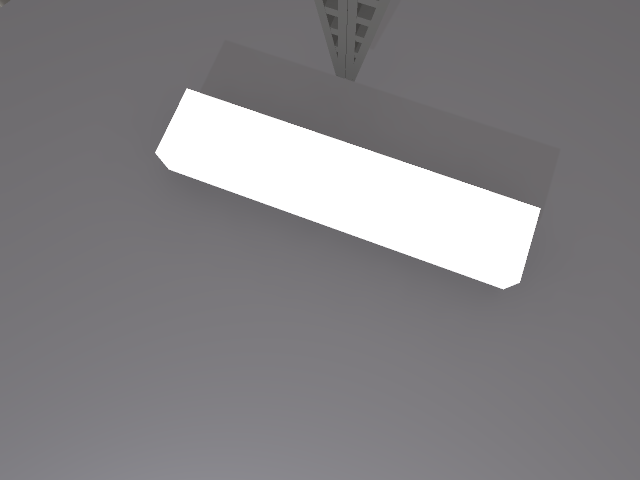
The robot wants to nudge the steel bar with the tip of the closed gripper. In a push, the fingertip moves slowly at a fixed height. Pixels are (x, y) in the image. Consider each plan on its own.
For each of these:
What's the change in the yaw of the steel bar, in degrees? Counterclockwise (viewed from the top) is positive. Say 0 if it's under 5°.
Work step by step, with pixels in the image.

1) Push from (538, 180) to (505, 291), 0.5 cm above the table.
Center of mass: (343, 187)
Looking along the push, its line passes 7.7 cm left of the center of mass.
Pushing on the left turns it clockwise.
Answer: -19

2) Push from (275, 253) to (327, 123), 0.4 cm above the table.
Center of mass: (343, 187)
Looking along the push, its line passes 1.7 cm left of the center of mass.
Pushing on the left turns it clockwise.
Answer: -31

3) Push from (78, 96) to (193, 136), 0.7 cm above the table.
Center of mass: (343, 187)
The line of the push goes through the center of mass.
That leaves almost no lever to turn it.
Answer: 0

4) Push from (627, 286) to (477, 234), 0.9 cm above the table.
Center of mass: (343, 187)
The line of the push goes through the center of mass.
That leaves almost no lever to turn it.
Answer: 0

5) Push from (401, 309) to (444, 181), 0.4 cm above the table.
Center of mass: (343, 187)
Looking along the push, its line passes 3.9 cm right of the center of mass.
Pushing on the right turns it counterclockwise.
Answer: 24

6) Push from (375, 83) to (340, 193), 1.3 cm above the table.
Center of mass: (343, 187)
The line of the push goes through the center of mass.
That leaves almost no lever to turn it.
Answer: 0
